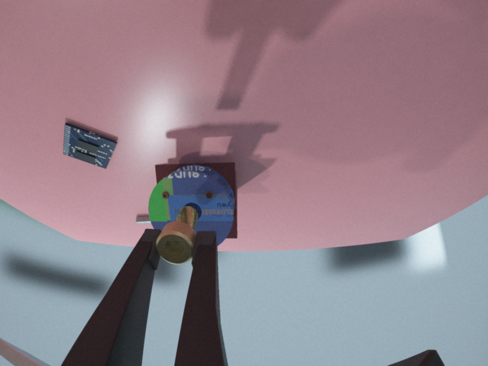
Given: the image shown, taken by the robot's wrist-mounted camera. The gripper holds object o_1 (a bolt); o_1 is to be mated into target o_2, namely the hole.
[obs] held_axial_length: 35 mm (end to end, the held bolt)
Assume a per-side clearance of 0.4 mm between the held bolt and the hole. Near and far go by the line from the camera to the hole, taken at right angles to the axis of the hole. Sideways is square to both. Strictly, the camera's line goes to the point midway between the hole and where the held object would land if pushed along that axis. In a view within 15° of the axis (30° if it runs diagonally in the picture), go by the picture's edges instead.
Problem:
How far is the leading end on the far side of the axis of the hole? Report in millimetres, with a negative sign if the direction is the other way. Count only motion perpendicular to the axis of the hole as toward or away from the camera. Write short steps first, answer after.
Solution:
Leading end at (188, 214), hole at (192, 211)
Gap along the axis ≈ 8.6 mm
Pushed straight in, it lands at (192, 208)
Its miss has a component of 2.7 px toward the camera
Scale that way ≈ 1.62 px/mm
Offset = 2.7 / 1.62 = 1.7 mm
=> -1.7
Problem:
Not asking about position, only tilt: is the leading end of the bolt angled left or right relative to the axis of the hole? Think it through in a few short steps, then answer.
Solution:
Leading end at (188, 214)
30 mm back along its center line: (176, 243)
If it were straight, that would be at (172, 241)
The difference has a component of 4.1 px right
At about 2.47 px/mm, that's 4.1 / 2.47 = 1.7 mm
Its back end leans asin(1.7 / 30) = 3° that way, so its leading end points left
=> Left
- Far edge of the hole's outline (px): (187, 219)
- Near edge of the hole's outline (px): (196, 204)
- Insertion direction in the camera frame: [0.00, -0.25, 0.97]
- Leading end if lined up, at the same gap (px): (188, 217)
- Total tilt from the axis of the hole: 3°
